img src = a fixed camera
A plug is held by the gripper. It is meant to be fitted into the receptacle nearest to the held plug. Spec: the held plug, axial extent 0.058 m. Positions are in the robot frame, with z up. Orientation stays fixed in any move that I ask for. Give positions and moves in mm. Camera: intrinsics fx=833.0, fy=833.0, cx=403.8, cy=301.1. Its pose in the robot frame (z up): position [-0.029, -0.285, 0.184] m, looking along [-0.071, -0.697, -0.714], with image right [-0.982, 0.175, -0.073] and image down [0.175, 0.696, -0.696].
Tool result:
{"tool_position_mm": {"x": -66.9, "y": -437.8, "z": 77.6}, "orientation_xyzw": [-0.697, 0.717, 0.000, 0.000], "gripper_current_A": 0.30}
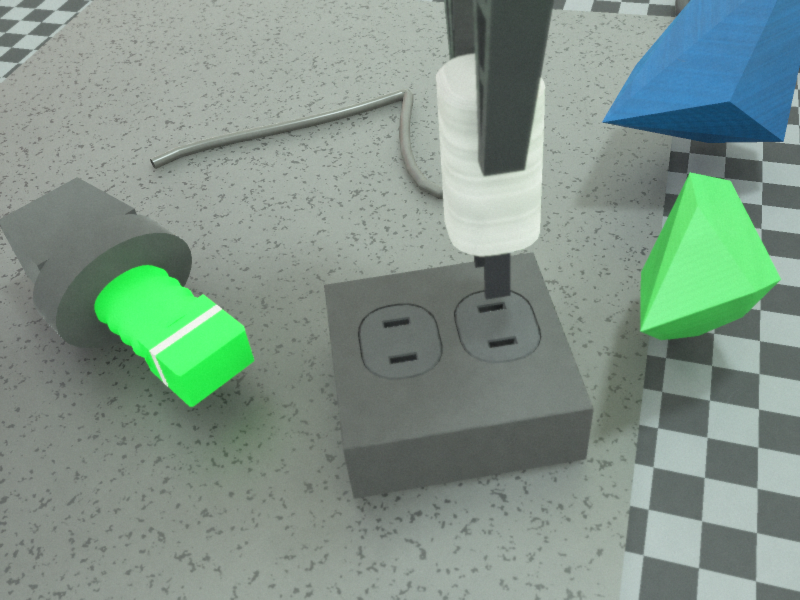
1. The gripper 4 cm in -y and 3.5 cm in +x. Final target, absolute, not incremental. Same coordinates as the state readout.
{"x": -31.9, "y": -477.8, "z": 77.6}
